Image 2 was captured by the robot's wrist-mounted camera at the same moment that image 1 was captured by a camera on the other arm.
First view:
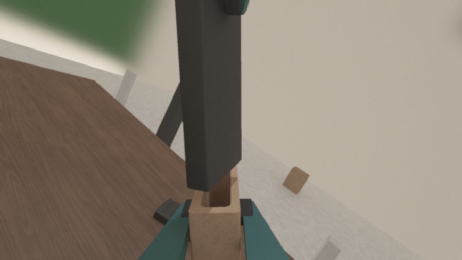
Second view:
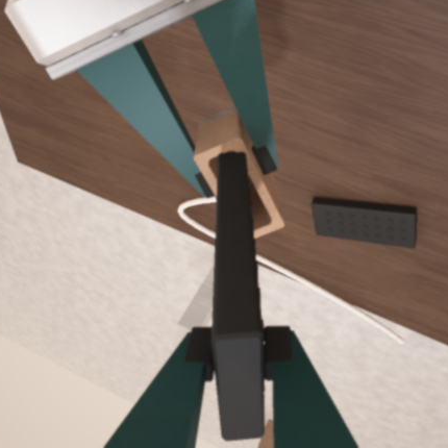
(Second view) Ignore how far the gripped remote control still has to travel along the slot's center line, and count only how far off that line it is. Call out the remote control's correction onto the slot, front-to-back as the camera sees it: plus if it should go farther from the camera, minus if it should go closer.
+6.3 mm

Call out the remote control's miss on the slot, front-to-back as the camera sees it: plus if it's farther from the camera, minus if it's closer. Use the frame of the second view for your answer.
-6.3 mm

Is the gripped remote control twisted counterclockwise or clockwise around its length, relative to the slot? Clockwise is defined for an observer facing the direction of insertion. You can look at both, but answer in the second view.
clockwise

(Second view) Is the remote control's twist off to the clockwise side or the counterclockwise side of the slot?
clockwise

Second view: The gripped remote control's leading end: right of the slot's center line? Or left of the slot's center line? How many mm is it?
left, 3.7 mm

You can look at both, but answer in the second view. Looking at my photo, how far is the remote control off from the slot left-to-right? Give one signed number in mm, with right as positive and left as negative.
-3.7 mm

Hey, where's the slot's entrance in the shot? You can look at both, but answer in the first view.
(217, 184)

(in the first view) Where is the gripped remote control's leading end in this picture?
(218, 172)

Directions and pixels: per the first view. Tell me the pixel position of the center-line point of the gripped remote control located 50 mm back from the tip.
(215, 79)

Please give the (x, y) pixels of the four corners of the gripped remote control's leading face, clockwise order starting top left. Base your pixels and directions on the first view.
(188, 188), (225, 158), (240, 160), (208, 192)

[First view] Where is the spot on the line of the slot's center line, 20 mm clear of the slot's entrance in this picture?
(216, 152)

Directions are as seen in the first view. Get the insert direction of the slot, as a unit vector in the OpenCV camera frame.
[0.01, 0.98, 0.21]

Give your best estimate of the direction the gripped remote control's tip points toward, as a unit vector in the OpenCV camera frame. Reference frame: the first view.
[0.01, 0.98, 0.21]

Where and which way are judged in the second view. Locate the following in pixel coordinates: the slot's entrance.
(241, 193)

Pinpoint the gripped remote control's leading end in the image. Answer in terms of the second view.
(234, 194)

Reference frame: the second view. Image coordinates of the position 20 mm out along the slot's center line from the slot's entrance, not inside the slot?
(243, 216)

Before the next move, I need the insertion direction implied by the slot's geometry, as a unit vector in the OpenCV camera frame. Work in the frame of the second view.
[-0.09, -0.50, 0.86]

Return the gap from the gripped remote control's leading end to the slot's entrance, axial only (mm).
10.6 mm

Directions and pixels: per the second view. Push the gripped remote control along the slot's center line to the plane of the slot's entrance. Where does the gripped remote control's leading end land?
(233, 183)

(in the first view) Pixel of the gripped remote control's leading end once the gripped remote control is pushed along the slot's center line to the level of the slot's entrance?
(218, 190)

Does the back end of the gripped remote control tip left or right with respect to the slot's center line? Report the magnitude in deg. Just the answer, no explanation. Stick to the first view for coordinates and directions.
0°

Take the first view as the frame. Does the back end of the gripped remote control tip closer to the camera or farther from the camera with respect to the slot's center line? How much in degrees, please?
0°
